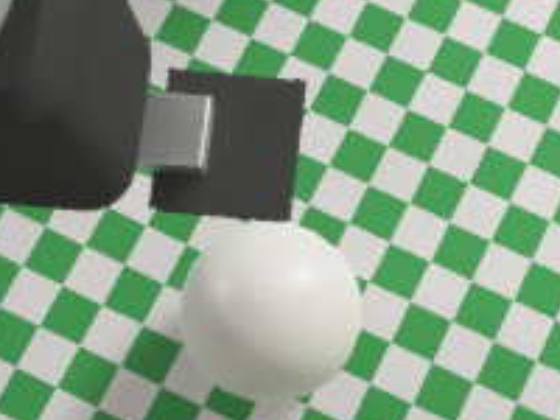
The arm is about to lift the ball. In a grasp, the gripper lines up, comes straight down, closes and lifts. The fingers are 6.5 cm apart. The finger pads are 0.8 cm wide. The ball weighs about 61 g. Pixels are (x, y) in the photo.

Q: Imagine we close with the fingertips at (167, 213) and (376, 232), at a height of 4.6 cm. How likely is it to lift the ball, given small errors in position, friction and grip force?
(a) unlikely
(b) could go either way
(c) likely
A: a
